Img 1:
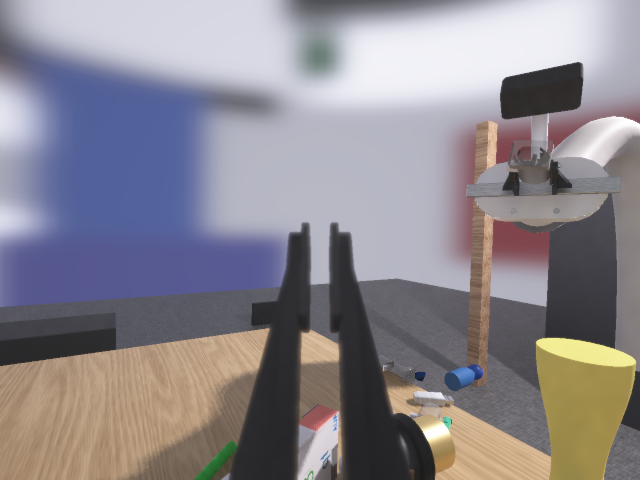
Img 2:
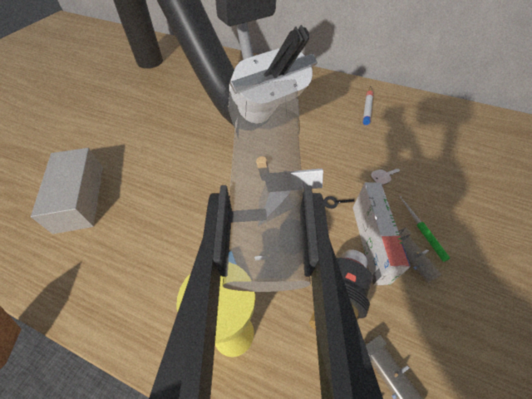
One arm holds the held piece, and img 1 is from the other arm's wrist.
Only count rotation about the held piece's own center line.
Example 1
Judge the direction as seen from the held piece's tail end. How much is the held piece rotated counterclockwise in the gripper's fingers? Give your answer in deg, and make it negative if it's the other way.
8
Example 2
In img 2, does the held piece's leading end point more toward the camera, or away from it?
away
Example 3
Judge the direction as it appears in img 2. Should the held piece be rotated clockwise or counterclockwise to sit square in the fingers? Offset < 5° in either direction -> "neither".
clockwise
